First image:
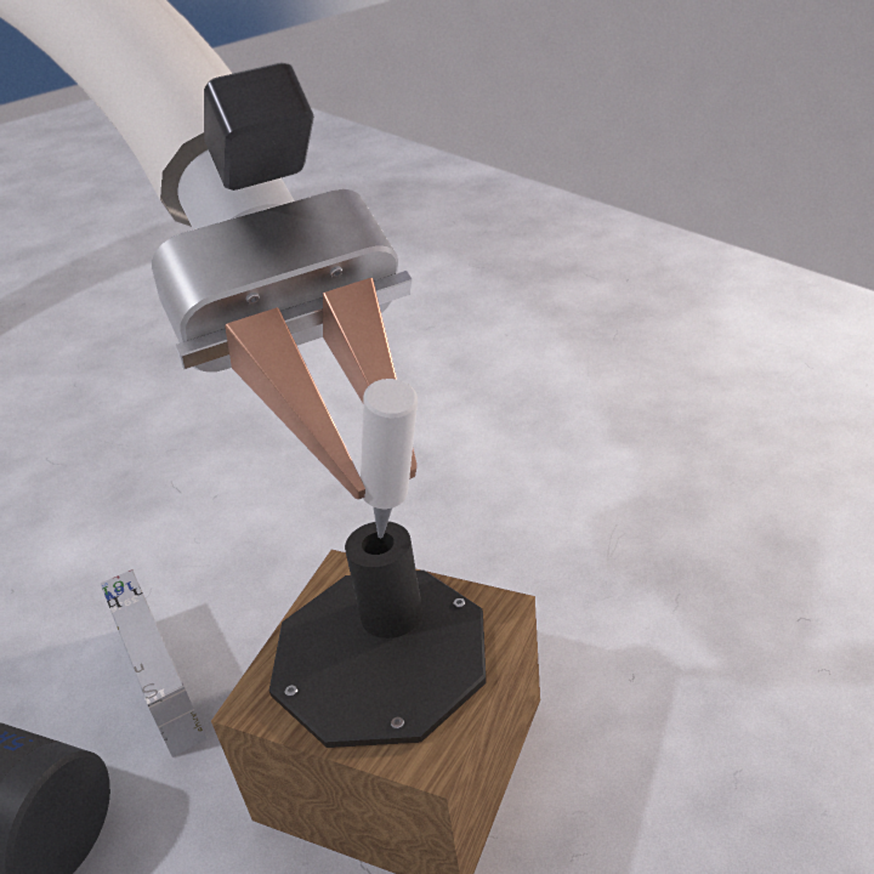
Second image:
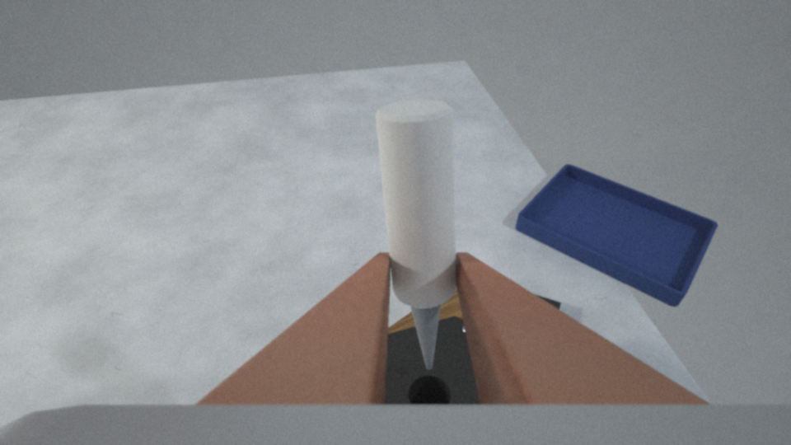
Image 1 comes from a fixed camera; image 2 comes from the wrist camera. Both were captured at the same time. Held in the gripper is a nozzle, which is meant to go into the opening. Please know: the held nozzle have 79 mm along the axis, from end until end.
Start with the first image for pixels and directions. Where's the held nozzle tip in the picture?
(380, 536)
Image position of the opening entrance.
(377, 543)
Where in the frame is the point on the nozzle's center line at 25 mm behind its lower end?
(383, 497)
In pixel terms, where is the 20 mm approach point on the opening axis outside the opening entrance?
(370, 505)
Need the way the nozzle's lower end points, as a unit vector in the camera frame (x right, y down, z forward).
[-0.09, 0.65, 0.75]
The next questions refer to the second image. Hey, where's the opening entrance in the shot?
(429, 395)
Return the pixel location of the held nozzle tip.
(429, 367)
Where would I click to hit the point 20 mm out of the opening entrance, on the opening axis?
(432, 361)
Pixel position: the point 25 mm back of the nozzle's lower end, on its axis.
(425, 301)
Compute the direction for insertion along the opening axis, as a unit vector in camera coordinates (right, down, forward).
[0.00, 0.73, 0.69]
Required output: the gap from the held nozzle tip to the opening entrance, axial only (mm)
7.9
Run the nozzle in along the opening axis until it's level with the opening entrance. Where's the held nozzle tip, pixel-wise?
(428, 379)
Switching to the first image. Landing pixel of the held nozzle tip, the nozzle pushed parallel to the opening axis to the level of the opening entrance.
(383, 550)
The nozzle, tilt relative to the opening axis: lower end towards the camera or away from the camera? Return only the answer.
away
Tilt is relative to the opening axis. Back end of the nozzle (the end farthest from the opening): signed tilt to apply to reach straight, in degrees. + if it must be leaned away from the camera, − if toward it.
14°
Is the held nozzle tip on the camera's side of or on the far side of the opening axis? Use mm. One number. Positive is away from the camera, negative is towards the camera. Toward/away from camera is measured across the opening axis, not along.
-4.8
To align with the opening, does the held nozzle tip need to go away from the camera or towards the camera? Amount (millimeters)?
4.8 mm away
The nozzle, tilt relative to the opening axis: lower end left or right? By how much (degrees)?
9° left
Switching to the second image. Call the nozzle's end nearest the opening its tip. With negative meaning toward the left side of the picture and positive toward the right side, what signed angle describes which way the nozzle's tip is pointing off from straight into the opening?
+6°
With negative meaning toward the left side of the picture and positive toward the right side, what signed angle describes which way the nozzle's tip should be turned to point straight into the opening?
-6°
